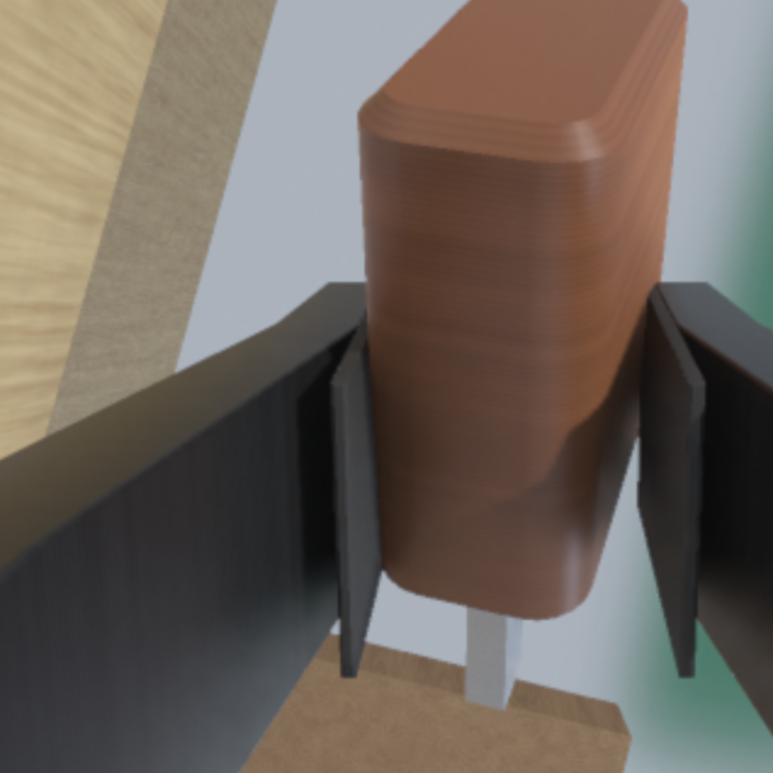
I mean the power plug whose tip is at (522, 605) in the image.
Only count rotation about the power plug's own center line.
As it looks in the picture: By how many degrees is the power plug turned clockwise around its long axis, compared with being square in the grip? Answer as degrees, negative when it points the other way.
+16
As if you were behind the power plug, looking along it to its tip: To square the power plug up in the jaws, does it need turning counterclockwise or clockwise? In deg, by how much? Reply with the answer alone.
Counterclockwise, 16 degrees
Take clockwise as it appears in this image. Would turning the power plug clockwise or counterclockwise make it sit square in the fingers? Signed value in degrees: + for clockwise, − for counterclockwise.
-16
